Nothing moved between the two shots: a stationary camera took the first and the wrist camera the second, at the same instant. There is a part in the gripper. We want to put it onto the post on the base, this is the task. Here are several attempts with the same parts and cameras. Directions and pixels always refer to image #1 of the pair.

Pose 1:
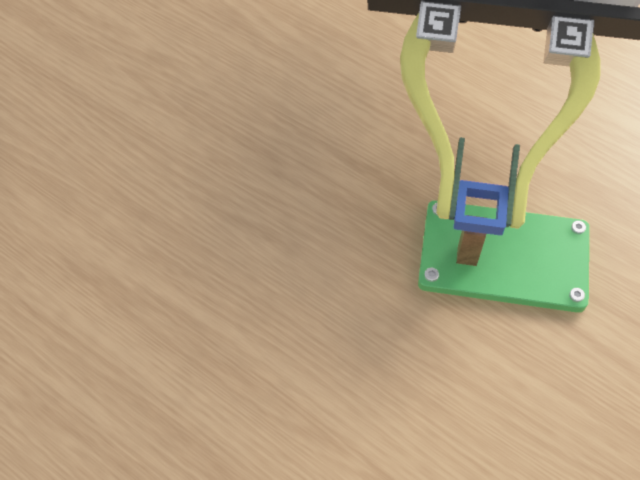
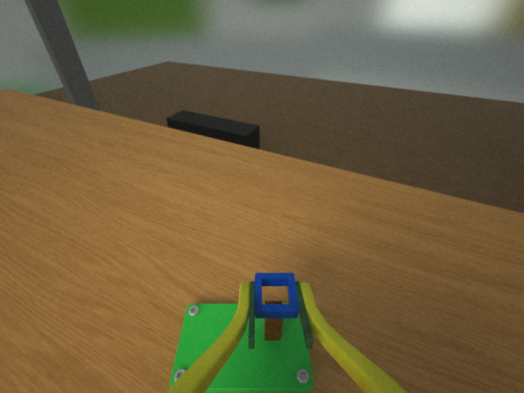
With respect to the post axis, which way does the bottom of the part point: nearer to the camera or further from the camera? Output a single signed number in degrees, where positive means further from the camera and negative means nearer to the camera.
0
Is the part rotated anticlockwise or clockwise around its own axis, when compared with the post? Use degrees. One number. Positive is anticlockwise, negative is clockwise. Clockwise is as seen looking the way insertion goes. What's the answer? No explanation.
0
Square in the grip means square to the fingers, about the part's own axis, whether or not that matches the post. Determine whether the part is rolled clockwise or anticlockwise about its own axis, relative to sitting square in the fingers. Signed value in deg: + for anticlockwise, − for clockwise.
0
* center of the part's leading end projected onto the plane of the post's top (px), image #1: [475, 225]

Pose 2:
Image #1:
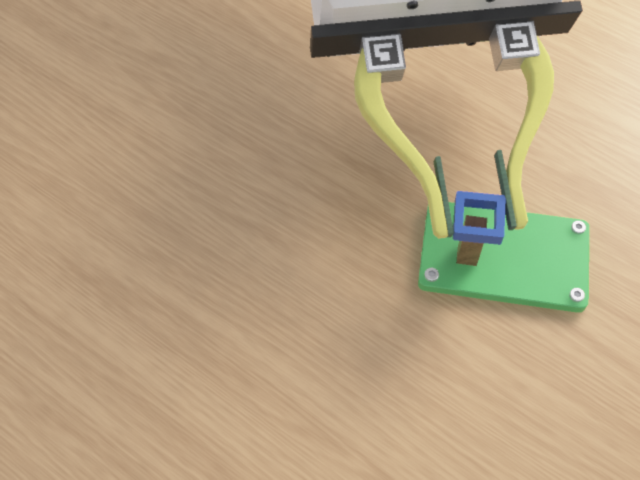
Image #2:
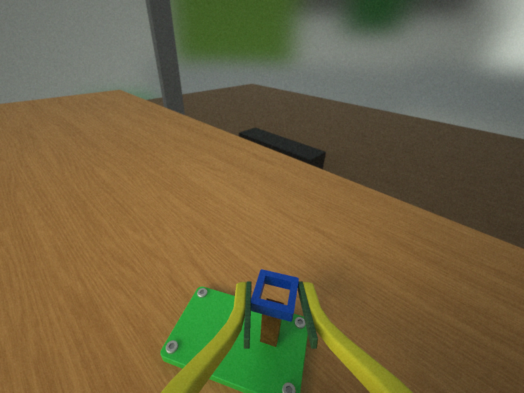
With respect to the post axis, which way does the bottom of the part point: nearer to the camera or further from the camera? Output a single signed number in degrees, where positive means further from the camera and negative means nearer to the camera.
0
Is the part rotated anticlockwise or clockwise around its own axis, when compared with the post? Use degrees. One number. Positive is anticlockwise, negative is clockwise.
2
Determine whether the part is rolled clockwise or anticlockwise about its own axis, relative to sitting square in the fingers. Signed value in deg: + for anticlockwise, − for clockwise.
-15
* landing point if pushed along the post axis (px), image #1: [475, 229]

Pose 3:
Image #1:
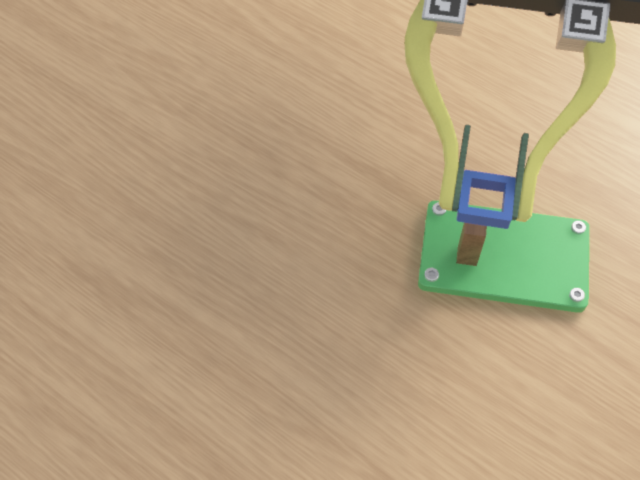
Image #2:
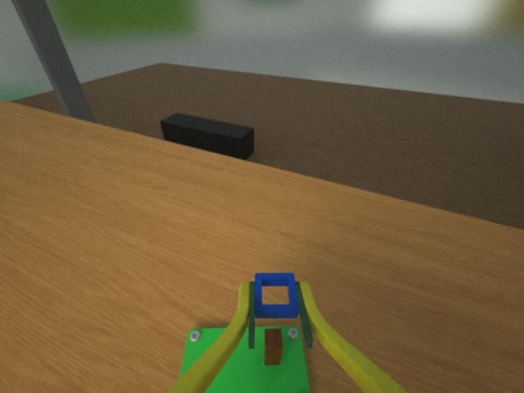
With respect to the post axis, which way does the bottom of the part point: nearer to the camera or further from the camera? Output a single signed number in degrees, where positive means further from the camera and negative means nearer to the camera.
0
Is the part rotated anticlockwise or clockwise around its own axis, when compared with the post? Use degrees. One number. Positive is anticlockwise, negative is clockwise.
-1
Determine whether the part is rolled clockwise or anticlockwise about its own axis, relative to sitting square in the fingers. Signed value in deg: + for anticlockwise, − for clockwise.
0
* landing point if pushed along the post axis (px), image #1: [474, 239]

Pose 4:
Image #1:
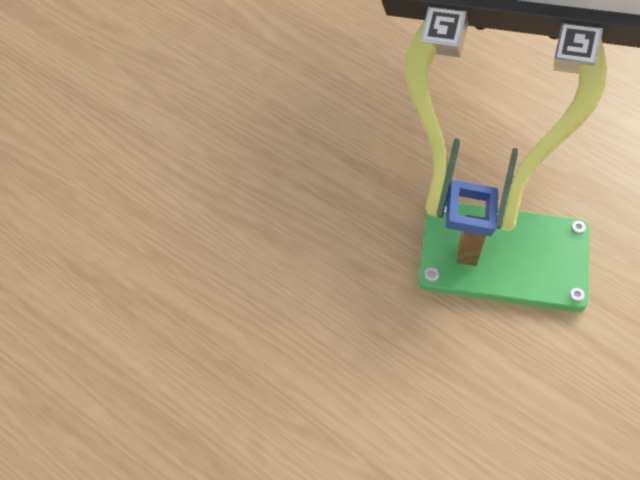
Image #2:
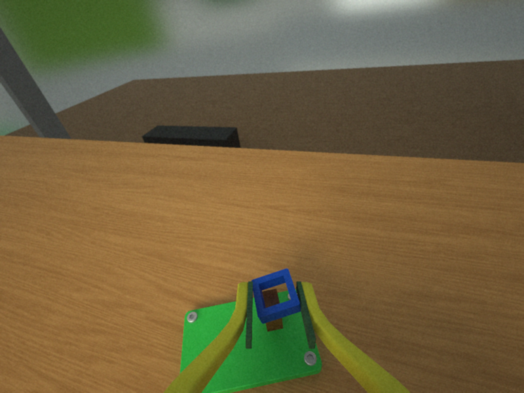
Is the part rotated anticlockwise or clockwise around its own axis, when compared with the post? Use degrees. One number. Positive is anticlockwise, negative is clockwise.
2
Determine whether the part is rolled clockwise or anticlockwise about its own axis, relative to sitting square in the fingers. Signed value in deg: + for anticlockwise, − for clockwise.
10
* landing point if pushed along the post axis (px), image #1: [468, 217]

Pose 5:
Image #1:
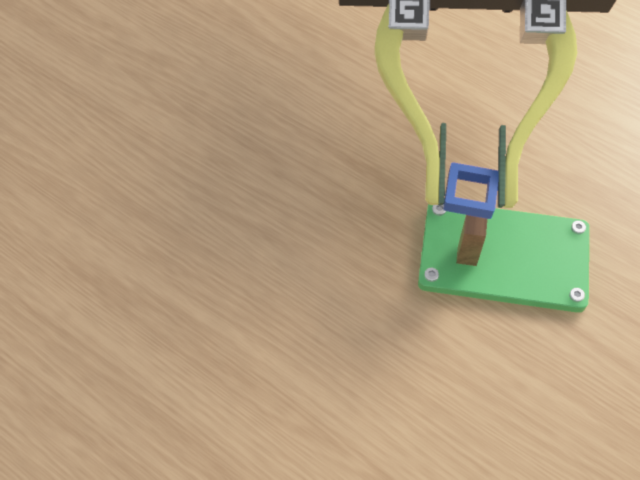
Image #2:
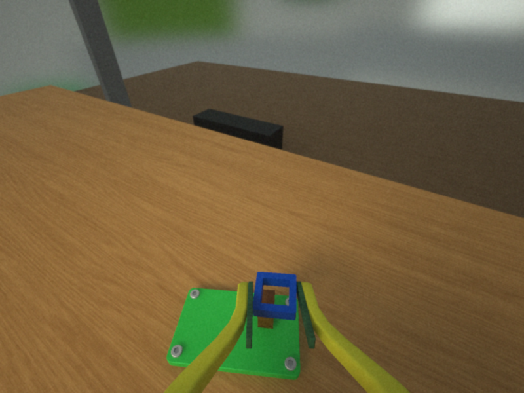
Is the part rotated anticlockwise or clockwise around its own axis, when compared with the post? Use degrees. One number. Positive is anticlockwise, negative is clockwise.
-2
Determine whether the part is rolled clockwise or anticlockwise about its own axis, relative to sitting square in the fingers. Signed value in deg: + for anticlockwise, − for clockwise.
-7
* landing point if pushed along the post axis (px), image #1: [465, 210]

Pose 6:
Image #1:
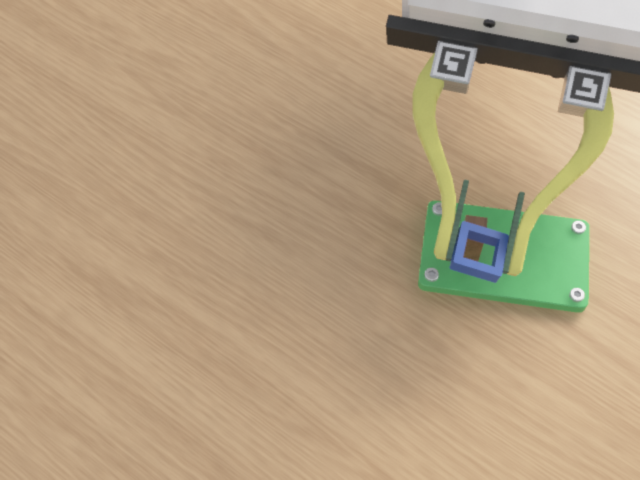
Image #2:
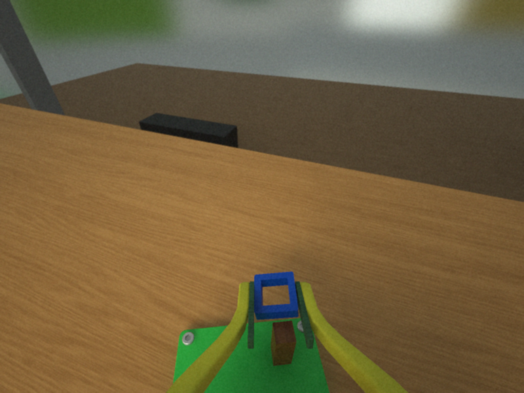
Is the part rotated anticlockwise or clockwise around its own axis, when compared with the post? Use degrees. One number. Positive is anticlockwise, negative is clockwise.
-6
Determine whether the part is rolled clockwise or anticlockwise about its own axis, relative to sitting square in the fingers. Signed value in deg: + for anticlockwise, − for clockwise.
0
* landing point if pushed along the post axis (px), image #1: [476, 257]
